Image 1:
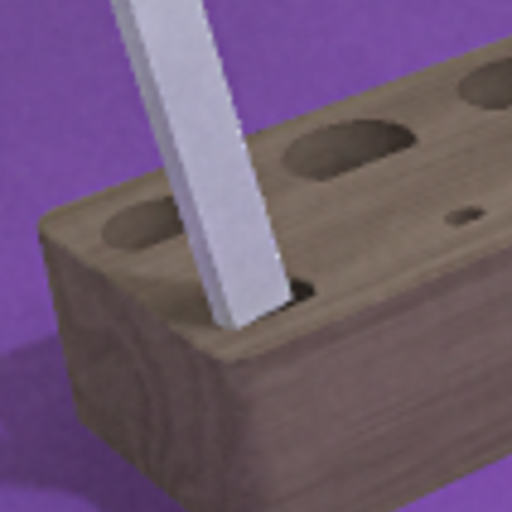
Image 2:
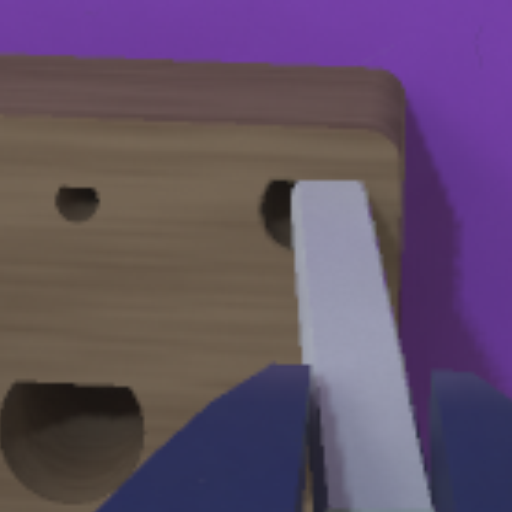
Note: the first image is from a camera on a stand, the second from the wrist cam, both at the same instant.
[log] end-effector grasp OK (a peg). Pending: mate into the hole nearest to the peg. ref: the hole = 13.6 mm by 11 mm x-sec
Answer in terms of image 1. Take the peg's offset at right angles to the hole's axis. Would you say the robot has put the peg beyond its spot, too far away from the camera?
No

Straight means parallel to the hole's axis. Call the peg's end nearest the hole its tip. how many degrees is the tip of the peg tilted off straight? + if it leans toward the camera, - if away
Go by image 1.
-3°

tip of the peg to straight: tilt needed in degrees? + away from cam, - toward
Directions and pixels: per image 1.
-3°

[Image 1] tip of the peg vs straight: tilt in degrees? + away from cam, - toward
+3°

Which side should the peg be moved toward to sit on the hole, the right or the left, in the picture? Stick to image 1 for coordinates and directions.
right

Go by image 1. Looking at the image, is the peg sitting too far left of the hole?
Yes

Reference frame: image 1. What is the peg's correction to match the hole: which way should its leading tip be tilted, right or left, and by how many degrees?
Left, 6 degrees

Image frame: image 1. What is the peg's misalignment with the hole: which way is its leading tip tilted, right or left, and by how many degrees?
Right, 6 degrees

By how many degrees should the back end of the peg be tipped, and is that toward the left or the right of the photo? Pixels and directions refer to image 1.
6°, toward the right.
